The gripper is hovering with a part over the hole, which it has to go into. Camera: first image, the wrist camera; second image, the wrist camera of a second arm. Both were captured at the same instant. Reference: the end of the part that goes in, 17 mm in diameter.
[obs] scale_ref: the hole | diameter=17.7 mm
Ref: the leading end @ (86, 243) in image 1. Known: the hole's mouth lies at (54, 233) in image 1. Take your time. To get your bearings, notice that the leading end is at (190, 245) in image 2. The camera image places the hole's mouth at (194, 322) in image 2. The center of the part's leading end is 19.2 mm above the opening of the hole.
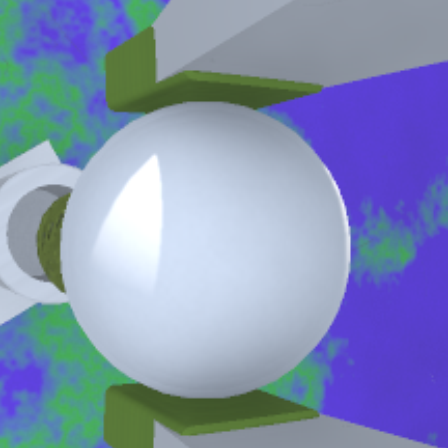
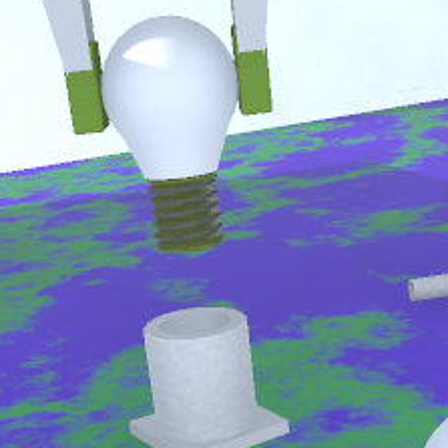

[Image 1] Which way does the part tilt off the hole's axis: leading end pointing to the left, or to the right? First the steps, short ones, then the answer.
Leading end at (86, 243)
50 mm back along its center line: (280, 254)
If it were straight, that would be at (252, 258)
The difference has a component of 28.5 px to the right
At about 9.4 px/mm, that's 28.5 / 9.4 = 3.0 mm
Its back end leans asin(3.0 / 50) = 3° that way, so its leading end points to the left
=> left
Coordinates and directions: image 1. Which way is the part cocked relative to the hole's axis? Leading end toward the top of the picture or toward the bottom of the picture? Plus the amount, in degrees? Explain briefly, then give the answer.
Leading end at (86, 243)
50 mm back along its center line: (280, 254)
If it were straight, that would be at (252, 258)
The difference has a component of 3.4 px toward the top of the picture
At about 11.45 px/mm, that's 3.4 / 11.45 = 0.3 mm
Its back end leans asin(0.3 / 50) = 0° that way
=> 0°
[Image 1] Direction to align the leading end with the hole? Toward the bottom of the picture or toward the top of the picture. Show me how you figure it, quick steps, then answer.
Leading end at (86, 243), hole at (54, 233)
Gap along the axis ≈ 19.2 mm
Pushed straight in, it lands at (55, 240)
Its miss has a component of 7.1 px toward the bottom of the picture
Scale that way ≈ 5.57 px/mm
Offset = 7.1 / 5.57 = 1.3 mm
=> up
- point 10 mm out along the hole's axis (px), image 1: (69, 234)
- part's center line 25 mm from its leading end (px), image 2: (176, 138)
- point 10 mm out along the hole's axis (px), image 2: (189, 283)
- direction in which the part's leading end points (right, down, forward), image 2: [0.11, 0.94, 0.32]
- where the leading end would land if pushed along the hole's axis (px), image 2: (200, 322)
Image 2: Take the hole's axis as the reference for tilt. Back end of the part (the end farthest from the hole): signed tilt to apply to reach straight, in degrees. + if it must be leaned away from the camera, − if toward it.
-3°
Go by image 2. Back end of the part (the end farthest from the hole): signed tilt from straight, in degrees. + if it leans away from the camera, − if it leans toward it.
3°
